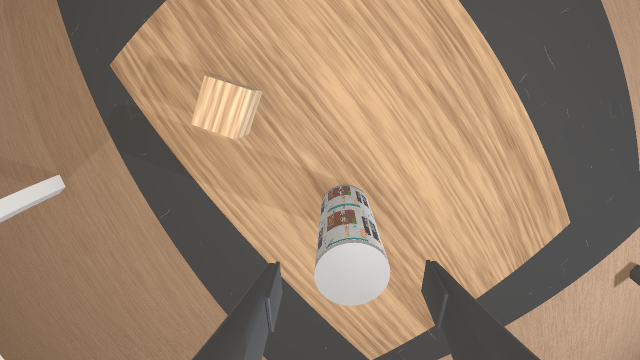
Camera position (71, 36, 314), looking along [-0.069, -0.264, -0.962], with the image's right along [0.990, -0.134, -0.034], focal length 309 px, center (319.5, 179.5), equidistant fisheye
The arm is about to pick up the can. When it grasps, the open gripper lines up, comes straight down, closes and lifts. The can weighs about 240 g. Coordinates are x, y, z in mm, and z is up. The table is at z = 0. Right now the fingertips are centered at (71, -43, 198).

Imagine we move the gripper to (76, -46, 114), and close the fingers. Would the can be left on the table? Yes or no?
Yes

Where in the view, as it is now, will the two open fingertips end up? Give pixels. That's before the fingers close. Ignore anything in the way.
(306, 213) and (398, 212)
